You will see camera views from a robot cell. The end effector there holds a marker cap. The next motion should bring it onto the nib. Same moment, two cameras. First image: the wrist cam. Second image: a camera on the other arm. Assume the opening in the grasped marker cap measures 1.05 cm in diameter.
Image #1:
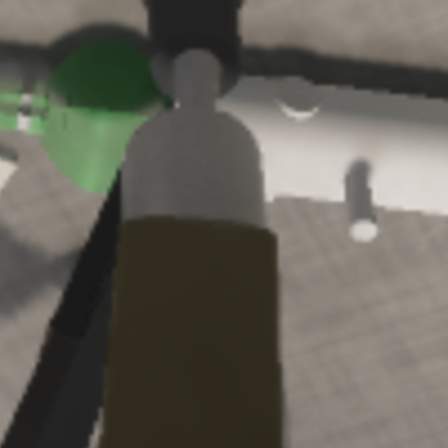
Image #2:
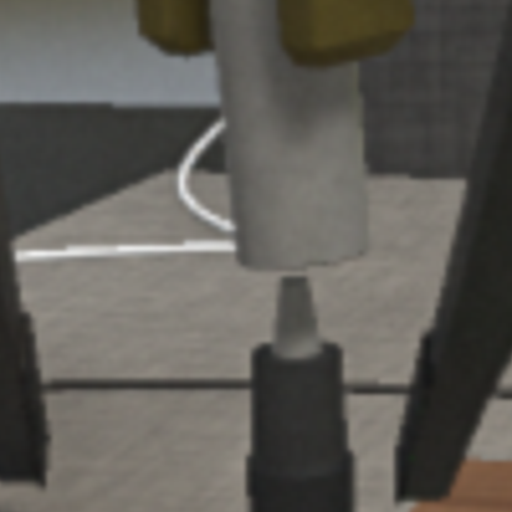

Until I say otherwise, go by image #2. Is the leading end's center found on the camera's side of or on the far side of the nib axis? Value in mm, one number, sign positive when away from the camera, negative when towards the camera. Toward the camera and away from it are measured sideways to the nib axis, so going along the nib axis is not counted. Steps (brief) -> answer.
Image #2: leading end at [303, 256], nib at [294, 279]
Image #1: leading end at [192, 160], nib at [198, 123]
Let g be the gap along the axis, d the offset away from image #2's camera, and s the offset to the right in image #2
s ≈ 0.9 mm
In image #2 it looks 2.0 mm out along the axis: 0.97 g + 0.23 d = 2.0
In image #1 it looks -0.6 mm across the axis (right is positive): 0.74 d + 0.67 s = -0.6
Solving: g = 2.4 mm, d = -1.6 mm
Final answer: -1.6
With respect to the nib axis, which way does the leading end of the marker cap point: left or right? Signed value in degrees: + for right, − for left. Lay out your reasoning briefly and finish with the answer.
Leading end at [303, 256]
10 mm back along its center line: [293, 144]
If it were straight, that would be at [299, 144]
The difference has a component of 6.4 px left
At about 11.29 px/mm, that's 6.4 / 11.29 = 0.6 mm
Its rear end leans asin(0.6 / 10) = 3° that way, so its leading end points right
Final answer: 3
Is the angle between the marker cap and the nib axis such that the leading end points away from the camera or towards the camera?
towards
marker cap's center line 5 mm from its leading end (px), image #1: [194, 202]
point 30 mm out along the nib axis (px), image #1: [210, 441]
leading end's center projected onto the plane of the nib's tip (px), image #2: [304, 283]
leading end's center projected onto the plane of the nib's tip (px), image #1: [192, 138]
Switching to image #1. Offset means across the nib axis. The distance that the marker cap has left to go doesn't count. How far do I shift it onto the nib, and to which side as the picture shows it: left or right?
0.6 mm to the right
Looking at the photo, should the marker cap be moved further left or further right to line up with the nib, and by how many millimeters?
Further right, 0.6 mm
